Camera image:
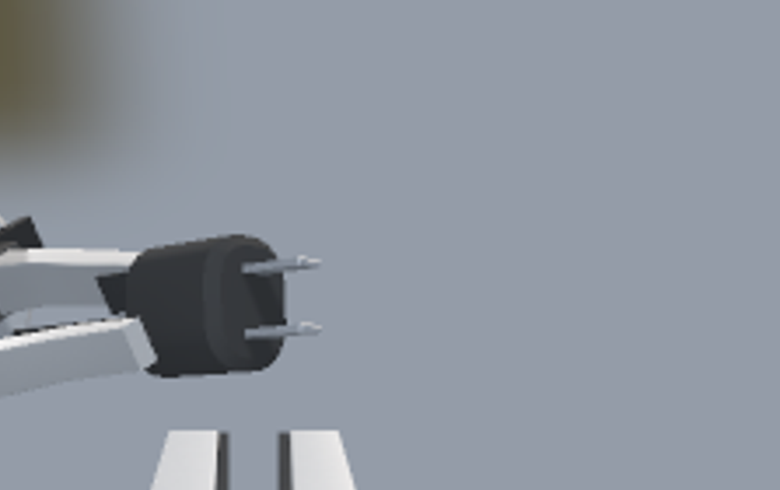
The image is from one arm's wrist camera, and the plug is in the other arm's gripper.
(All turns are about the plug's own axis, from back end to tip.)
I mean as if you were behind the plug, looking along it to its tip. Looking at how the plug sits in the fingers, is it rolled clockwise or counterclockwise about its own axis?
Counterclockwise
